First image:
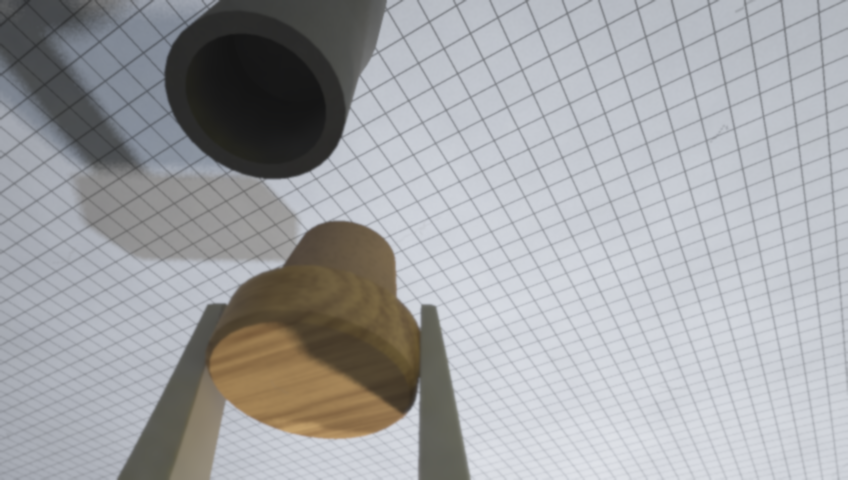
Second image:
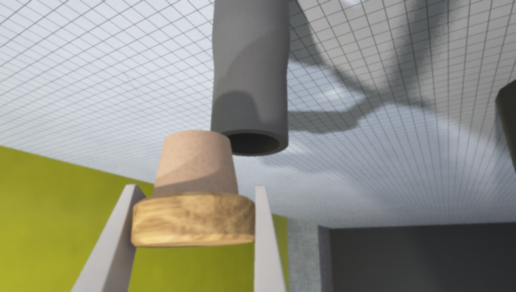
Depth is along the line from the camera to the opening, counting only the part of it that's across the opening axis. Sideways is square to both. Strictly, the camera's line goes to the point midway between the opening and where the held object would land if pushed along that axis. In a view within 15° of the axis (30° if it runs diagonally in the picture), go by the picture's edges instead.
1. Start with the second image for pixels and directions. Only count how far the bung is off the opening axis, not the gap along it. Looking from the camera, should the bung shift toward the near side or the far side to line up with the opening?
Far side

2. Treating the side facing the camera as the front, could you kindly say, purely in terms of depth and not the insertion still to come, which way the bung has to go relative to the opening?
Toward the back

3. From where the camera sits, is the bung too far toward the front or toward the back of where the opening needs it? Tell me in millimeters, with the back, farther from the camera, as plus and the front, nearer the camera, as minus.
-23.1 mm

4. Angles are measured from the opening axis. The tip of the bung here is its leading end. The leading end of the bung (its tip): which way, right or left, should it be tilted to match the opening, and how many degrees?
Right, 3°

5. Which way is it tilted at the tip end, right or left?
left

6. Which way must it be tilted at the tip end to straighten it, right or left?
right

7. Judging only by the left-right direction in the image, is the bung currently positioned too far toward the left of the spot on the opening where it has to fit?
Yes

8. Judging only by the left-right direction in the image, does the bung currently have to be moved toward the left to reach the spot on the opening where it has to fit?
No
